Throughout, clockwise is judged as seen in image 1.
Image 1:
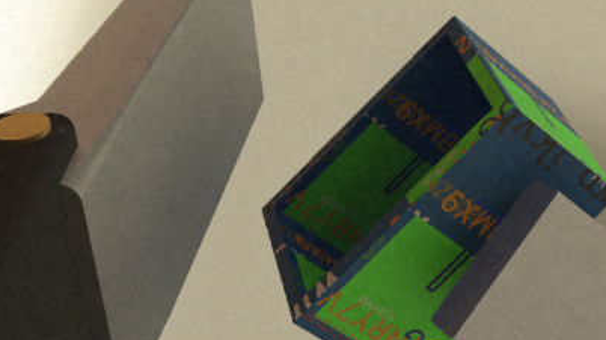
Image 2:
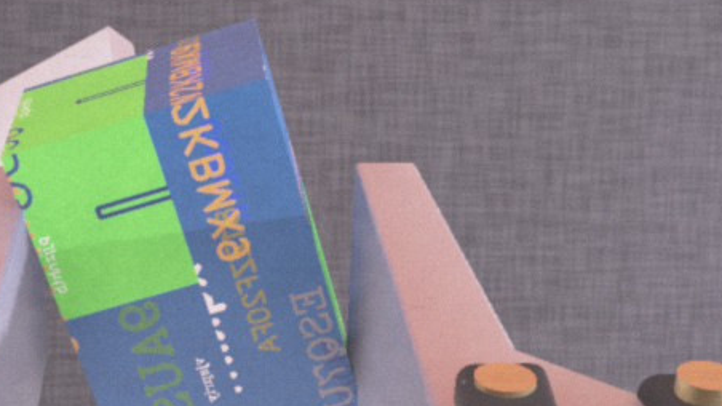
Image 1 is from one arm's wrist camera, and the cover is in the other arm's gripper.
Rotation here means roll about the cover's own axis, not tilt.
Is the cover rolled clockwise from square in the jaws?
yes
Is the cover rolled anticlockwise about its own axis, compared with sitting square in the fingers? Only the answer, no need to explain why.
no
